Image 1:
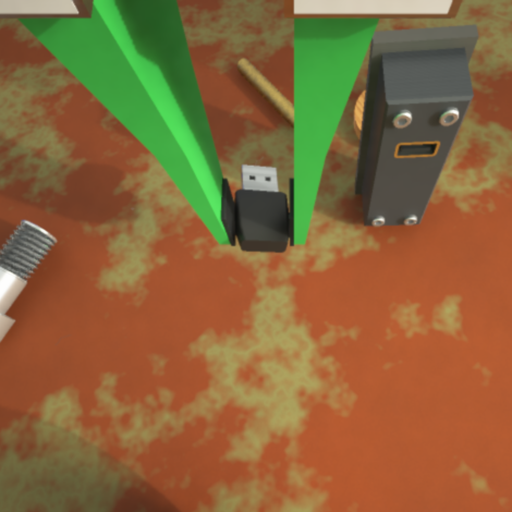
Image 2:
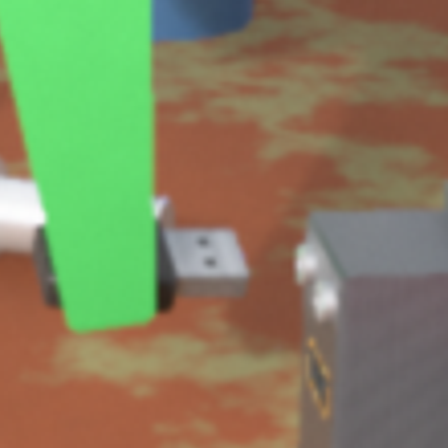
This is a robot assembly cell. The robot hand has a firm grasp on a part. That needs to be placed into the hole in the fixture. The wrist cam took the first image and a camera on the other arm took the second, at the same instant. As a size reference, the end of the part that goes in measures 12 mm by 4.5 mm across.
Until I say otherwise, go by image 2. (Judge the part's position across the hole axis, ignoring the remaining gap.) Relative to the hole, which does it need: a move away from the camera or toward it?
toward
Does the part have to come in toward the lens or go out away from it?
in
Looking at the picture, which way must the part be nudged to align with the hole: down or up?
Down
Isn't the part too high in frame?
Yes
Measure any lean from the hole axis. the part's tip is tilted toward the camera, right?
no
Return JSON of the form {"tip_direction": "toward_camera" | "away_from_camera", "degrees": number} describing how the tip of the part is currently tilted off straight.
{"tip_direction": "away_from_camera", "degrees": 7}
